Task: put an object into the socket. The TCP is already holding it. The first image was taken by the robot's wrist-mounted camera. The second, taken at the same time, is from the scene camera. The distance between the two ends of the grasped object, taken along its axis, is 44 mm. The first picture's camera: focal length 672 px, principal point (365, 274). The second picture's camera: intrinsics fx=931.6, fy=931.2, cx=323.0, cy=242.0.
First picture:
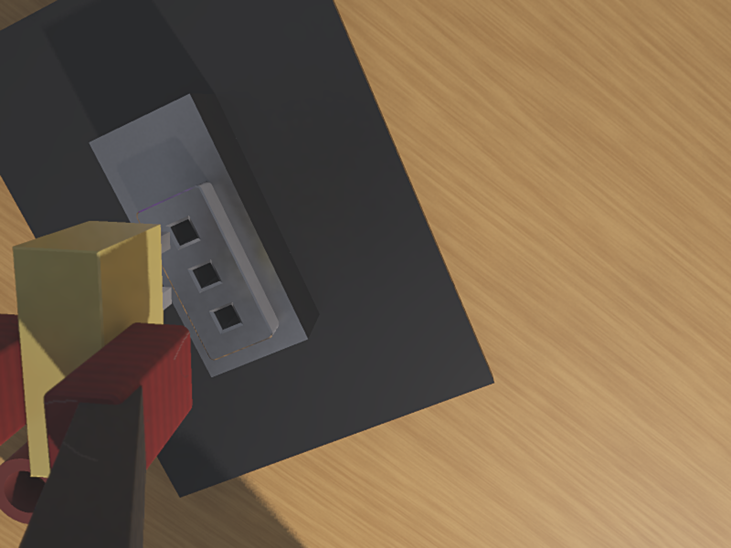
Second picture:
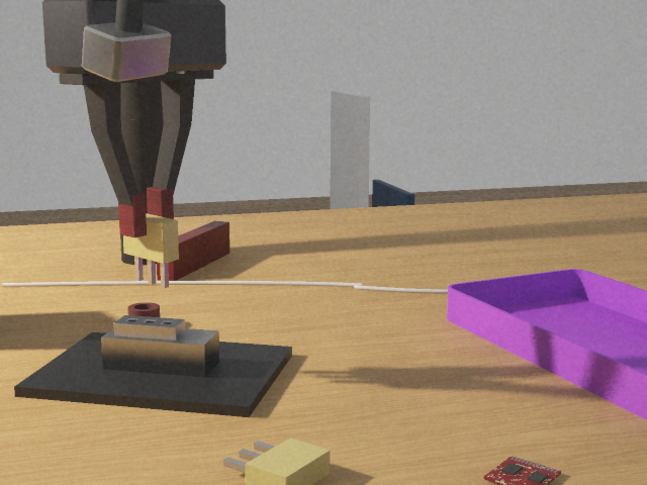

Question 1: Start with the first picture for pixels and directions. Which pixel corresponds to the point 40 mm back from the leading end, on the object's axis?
(74, 360)
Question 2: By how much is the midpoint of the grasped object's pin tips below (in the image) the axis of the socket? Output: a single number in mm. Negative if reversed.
-2.6
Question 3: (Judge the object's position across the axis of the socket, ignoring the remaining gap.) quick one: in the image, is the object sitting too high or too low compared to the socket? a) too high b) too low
a
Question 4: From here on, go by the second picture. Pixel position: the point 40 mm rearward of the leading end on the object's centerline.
(149, 223)
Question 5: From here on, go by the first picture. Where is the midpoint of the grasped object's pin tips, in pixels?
(163, 295)
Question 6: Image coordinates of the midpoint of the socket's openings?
(205, 276)
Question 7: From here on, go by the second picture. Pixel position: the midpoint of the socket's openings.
(149, 321)
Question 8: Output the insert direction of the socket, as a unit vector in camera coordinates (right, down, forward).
[-0.01, 0.98, 0.22]
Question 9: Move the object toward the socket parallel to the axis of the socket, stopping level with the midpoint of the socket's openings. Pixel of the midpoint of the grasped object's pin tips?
(153, 321)
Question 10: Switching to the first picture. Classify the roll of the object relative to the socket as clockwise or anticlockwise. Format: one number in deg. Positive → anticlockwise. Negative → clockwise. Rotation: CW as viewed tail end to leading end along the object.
-26
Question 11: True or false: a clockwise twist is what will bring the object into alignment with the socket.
False
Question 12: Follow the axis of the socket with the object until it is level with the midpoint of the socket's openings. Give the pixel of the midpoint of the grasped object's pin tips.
(200, 266)
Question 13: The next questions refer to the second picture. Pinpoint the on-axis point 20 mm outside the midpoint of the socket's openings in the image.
(148, 291)
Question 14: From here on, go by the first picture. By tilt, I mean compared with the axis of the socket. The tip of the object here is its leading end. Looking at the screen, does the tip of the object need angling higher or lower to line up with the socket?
Higher
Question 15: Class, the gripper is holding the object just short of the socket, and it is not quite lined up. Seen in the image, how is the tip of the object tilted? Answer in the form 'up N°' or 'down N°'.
down 2°
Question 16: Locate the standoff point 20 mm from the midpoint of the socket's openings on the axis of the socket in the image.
(177, 299)
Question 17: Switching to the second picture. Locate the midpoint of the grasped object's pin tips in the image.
(152, 283)
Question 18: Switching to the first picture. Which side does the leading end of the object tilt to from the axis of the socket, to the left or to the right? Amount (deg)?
Left, 1°
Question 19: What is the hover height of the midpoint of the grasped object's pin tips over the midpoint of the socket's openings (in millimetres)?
25.5 mm
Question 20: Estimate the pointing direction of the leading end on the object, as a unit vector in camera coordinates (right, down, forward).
[0.06, -0.23, 0.97]
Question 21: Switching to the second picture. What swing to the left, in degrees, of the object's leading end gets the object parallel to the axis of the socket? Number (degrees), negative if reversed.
0
